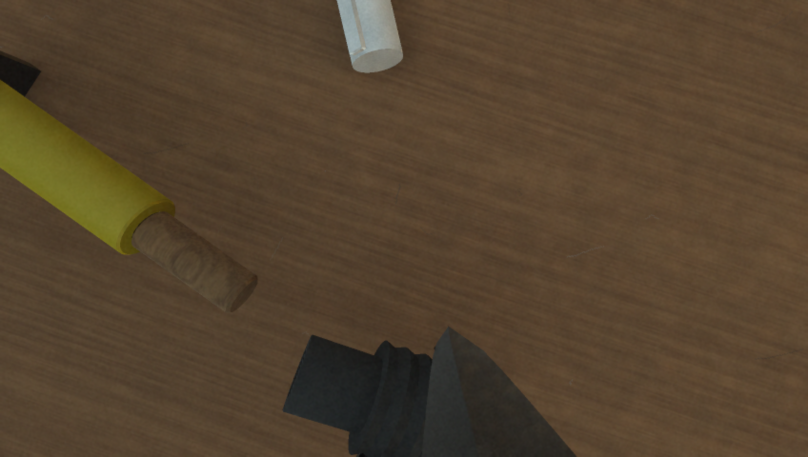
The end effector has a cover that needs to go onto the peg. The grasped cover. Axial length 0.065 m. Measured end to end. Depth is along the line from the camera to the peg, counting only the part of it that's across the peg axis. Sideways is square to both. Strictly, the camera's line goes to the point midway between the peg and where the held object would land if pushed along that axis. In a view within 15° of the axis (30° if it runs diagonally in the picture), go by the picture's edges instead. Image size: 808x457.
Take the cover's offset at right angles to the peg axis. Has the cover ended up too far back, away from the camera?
No

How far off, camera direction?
8 mm too close to the camera.

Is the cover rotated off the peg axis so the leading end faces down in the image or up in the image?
down

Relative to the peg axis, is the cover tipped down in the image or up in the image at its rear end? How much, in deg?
up, 16 degrees

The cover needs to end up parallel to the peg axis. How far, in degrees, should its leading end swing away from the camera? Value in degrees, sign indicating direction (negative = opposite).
+5

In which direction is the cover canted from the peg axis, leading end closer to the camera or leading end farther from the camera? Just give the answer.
closer

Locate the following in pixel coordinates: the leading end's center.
[297, 371]

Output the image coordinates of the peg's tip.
[244, 295]

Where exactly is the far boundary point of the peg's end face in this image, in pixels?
[247, 298]

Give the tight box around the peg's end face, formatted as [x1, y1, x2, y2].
[230, 279, 257, 312]

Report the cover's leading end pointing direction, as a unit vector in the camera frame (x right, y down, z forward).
[-0.92, -0.36, -0.16]
